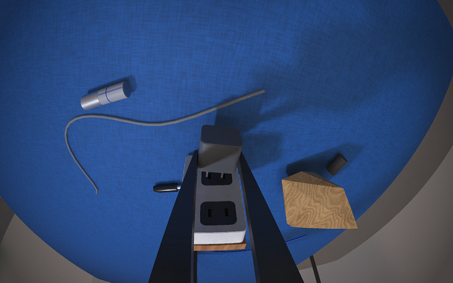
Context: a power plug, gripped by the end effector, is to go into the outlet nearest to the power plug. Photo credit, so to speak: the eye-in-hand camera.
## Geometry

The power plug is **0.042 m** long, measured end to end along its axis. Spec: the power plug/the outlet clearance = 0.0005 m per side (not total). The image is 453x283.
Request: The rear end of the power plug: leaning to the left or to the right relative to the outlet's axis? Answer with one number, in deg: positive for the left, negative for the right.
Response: -8
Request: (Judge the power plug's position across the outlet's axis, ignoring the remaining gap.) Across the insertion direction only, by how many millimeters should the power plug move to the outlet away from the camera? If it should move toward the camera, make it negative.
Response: +3 mm
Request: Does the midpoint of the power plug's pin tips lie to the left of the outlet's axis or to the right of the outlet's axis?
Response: Left
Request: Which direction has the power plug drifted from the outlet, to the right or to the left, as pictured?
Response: It has drifted to the left.
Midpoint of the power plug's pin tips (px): x=214, y=175
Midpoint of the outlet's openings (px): x=216, y=176
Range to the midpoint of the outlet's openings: 16.4 cm
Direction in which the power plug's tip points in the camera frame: [-0.17, 0.80, 0.57]
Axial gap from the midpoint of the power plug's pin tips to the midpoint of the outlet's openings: 5 mm
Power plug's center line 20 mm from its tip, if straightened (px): x=213, y=157
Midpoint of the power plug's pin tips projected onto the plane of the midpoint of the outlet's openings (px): x=214, y=178
